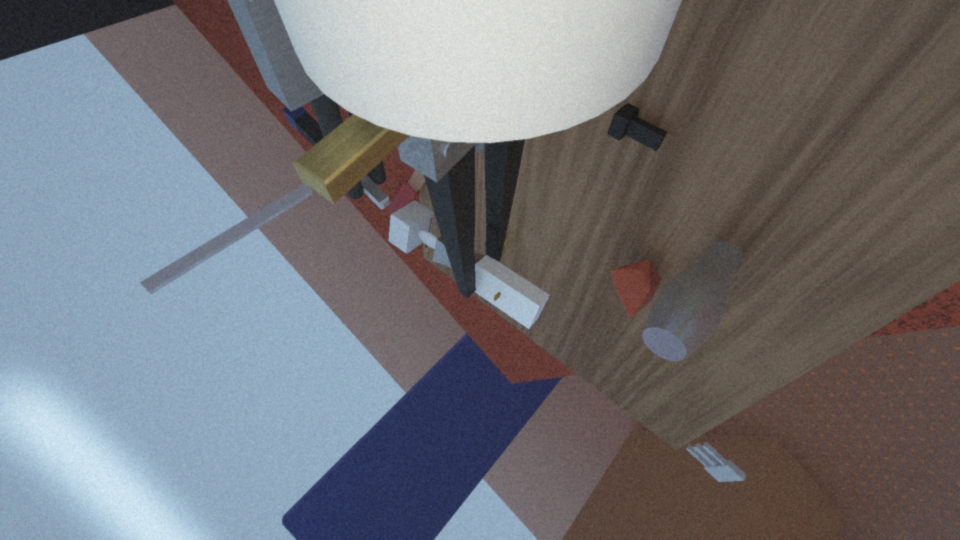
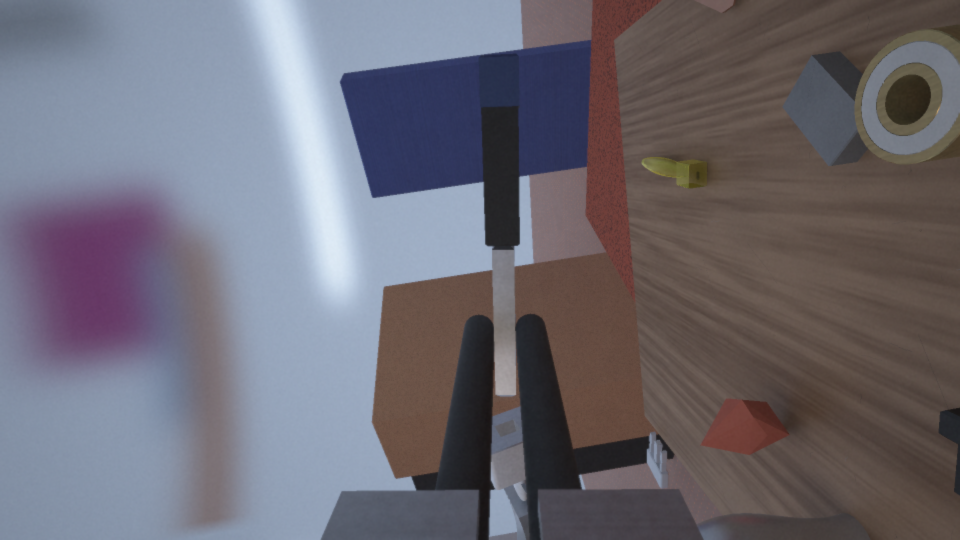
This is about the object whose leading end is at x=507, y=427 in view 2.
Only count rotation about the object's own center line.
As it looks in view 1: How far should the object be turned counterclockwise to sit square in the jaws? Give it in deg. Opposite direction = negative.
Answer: 21
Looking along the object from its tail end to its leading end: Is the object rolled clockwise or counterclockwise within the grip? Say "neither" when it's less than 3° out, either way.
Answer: Clockwise
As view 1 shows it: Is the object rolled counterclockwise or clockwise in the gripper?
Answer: Clockwise
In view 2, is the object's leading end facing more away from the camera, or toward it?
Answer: Toward
